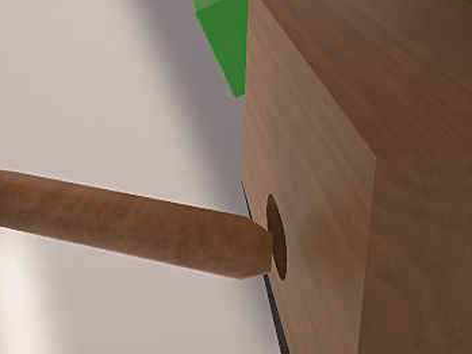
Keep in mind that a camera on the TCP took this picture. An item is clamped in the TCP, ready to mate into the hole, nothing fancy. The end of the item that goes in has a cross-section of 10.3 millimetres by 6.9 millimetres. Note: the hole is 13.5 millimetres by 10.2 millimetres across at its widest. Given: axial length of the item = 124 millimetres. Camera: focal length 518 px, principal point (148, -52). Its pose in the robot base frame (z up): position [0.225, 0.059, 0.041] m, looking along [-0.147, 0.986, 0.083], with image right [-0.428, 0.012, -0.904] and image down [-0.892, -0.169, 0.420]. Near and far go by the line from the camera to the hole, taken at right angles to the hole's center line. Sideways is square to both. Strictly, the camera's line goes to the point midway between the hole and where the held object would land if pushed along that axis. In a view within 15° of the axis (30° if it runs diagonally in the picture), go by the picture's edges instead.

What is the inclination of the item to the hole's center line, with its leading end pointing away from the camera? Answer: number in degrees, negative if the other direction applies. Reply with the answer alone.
-9.7
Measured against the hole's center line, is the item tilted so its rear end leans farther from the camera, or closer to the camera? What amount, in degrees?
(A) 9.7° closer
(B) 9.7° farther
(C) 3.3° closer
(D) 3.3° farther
B
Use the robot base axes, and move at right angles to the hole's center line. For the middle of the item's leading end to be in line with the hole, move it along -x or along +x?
-x
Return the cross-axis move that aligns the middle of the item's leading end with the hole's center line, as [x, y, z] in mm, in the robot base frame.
[-3.4, 8.4, 1.7]
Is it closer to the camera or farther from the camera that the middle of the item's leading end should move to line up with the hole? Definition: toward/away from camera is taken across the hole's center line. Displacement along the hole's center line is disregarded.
farther
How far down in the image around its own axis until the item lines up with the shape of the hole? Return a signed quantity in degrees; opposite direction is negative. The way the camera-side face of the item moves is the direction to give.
15.8
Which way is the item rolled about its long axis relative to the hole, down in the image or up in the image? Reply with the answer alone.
up
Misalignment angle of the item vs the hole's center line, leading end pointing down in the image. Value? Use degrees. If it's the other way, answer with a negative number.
10.5
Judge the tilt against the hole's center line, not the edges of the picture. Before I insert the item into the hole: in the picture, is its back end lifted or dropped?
Lifted
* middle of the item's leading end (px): (271, 252)
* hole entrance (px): (276, 235)
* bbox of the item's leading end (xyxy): [270, 234, 272, 272]
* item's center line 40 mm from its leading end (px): (20, 200)
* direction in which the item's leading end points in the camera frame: [0.97, 0.08, -0.23]
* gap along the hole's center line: 2.9 mm
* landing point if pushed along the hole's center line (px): (291, 252)
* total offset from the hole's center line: 9.3 mm
